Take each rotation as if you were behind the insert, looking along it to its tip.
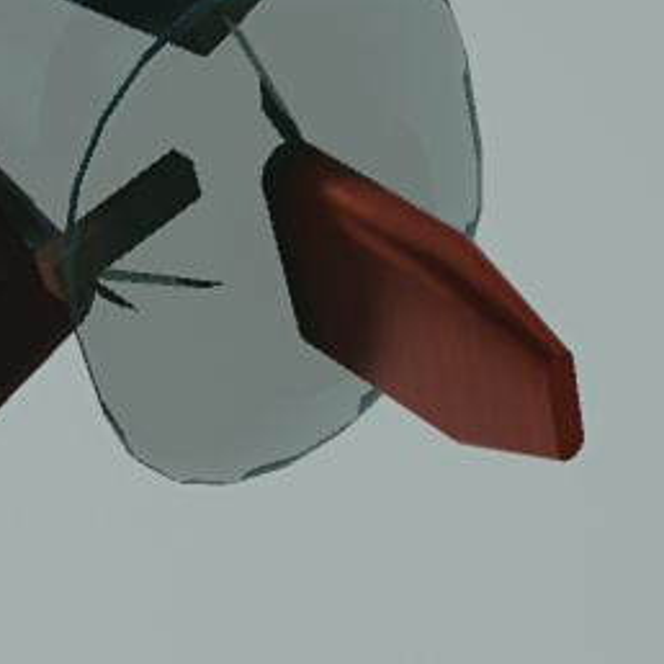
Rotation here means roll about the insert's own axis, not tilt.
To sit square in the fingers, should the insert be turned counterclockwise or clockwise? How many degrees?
10° clockwise
